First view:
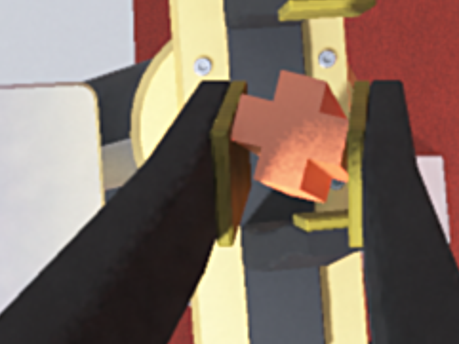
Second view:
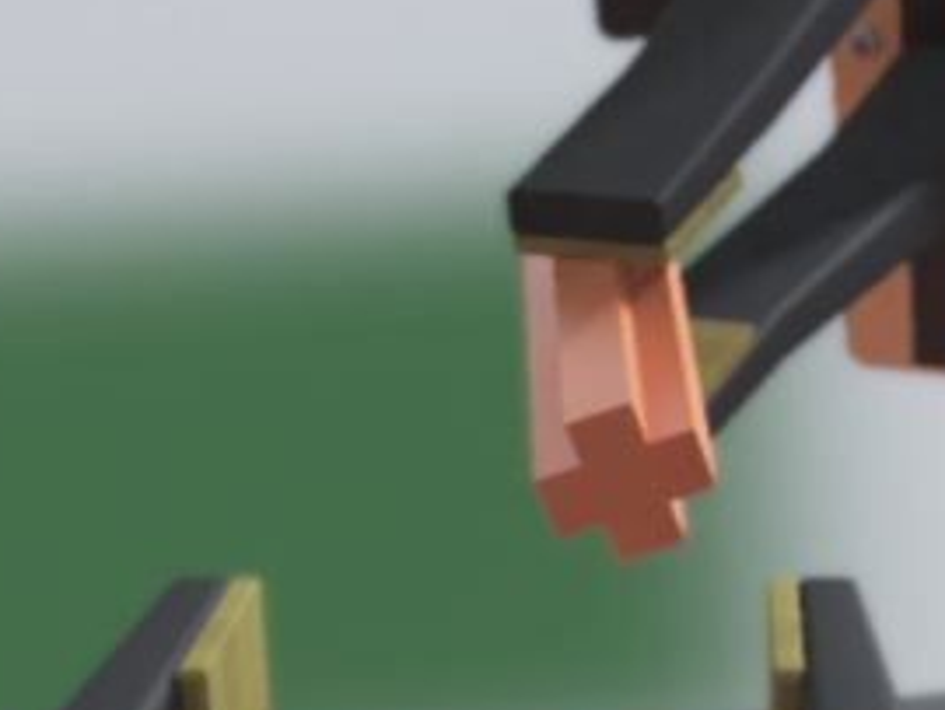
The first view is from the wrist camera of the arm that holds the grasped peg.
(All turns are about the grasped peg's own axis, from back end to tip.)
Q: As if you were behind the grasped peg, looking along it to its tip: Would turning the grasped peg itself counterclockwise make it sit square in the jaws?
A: yes

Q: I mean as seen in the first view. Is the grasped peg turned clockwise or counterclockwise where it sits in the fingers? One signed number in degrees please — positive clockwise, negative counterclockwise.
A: +13.5

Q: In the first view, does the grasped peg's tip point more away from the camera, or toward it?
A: away

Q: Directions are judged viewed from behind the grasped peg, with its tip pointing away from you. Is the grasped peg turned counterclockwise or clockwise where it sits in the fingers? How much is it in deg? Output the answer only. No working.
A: clockwise, 13.5 deg

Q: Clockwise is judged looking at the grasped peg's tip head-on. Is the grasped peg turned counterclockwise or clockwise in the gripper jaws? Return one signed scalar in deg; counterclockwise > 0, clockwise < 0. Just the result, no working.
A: +13.5
